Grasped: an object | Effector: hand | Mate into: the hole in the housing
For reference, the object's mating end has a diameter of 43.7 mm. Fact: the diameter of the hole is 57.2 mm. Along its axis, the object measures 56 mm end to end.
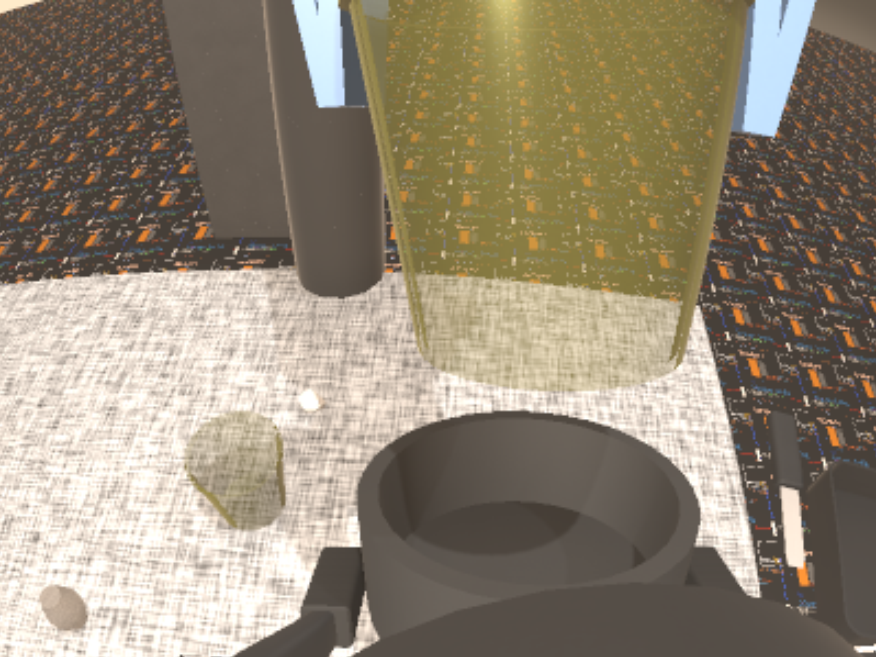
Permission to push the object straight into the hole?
No. Tilt the object's rear end 2.4° right, pivoting on its leading end. Then slide it straight in.
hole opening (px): (530, 485)
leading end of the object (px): (551, 339)
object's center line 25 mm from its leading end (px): (552, 187)
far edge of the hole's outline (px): (536, 419)
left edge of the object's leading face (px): (420, 336)
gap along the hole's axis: 30 mm
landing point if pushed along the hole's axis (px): (539, 491)
